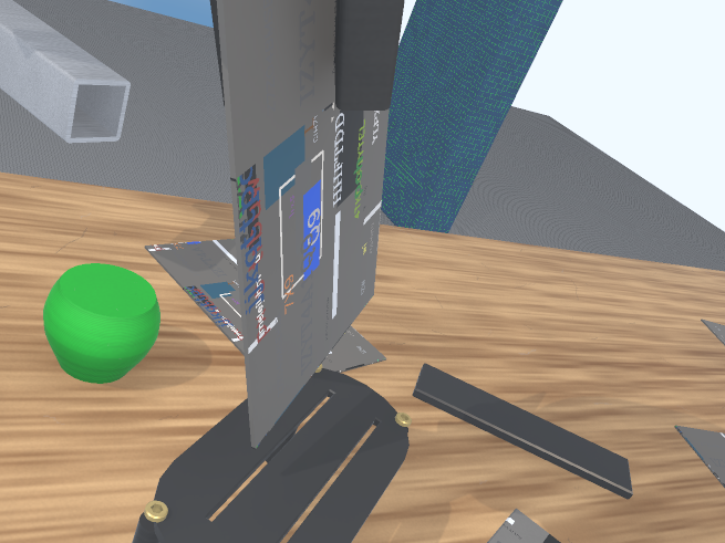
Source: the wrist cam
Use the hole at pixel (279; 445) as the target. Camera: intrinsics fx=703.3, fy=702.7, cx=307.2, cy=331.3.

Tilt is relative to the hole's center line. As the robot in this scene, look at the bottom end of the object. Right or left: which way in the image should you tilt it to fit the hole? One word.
left
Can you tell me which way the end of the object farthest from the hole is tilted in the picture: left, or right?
Left
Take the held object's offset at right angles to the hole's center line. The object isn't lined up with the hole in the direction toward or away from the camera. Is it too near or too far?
Too far
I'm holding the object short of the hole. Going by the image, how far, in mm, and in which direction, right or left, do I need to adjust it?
0.9 mm, left
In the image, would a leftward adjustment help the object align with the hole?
Yes
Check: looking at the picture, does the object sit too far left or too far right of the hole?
Too far right
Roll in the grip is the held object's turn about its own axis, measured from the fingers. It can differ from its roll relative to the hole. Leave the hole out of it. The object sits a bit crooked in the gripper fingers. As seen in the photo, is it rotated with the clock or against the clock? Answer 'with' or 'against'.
with
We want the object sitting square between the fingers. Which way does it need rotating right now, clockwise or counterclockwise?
It needs rotating counterclockwise, by 29°.
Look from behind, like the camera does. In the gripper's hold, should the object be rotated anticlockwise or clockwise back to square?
It should be rotated anticlockwise by 29 degrees.
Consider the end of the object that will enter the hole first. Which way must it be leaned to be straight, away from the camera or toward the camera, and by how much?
Toward the camera, 12°
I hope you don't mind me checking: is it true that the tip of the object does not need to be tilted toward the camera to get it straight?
No
